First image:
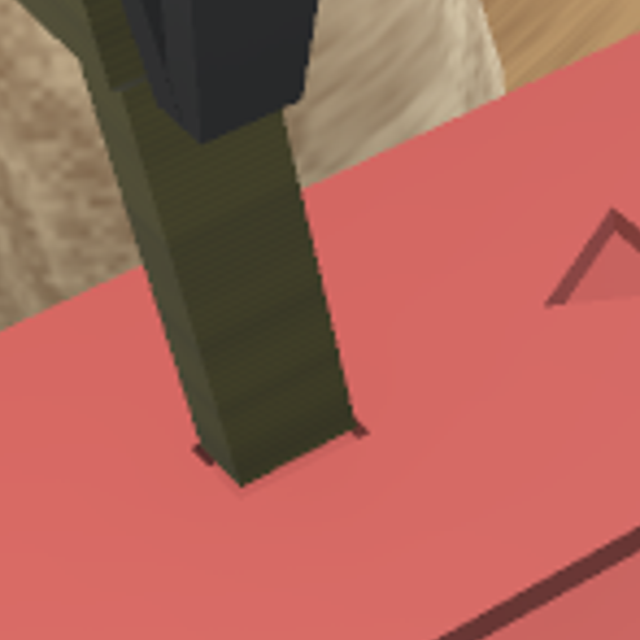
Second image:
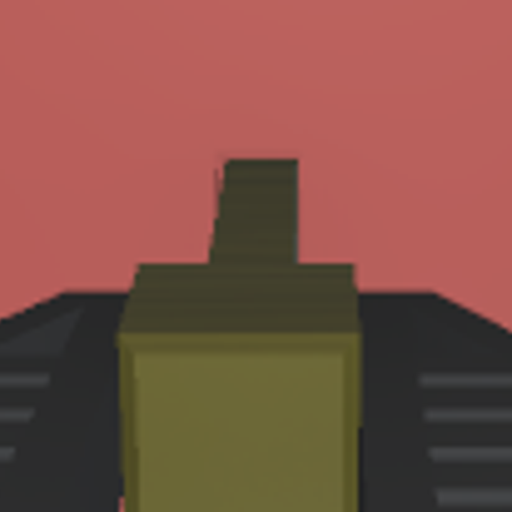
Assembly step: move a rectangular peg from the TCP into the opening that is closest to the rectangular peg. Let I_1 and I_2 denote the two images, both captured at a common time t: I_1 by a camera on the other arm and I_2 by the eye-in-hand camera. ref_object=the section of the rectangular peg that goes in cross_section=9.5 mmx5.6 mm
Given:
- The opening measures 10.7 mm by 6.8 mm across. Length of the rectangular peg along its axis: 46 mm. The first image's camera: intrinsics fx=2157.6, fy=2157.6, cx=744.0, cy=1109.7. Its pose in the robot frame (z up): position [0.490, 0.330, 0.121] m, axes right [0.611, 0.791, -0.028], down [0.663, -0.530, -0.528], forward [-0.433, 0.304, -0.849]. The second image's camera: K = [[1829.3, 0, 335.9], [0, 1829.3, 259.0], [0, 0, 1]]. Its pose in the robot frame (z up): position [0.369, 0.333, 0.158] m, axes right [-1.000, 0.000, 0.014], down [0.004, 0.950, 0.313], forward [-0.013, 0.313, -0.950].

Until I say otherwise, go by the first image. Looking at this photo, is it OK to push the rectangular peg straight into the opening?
Yes. It's lined up and straight, so guide it straight in.
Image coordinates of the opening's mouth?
(280, 440)
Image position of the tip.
(278, 436)
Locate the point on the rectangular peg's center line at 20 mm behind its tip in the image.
(208, 183)
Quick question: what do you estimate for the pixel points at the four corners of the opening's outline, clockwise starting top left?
(190, 447), (319, 382), (370, 432), (239, 500)
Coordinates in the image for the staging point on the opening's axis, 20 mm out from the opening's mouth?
(213, 186)
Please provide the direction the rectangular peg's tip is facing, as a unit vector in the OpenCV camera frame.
[0.03, 0.52, 0.85]
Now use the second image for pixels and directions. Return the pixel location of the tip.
(262, 217)
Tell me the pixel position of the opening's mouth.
(259, 216)
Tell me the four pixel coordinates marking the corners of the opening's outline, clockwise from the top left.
(215, 151), (301, 151), (302, 279), (218, 279)
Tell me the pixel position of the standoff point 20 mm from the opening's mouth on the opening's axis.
(251, 300)
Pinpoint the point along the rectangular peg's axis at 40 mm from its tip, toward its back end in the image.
(243, 410)
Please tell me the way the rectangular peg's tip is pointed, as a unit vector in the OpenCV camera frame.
[-0.01, -0.30, 0.95]
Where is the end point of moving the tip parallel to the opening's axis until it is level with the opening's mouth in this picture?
(262, 216)
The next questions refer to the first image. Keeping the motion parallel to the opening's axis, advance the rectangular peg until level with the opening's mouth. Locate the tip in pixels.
(279, 438)
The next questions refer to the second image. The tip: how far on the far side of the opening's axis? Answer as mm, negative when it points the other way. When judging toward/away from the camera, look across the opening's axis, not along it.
0
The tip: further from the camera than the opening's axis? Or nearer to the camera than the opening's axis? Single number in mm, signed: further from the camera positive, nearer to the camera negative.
0
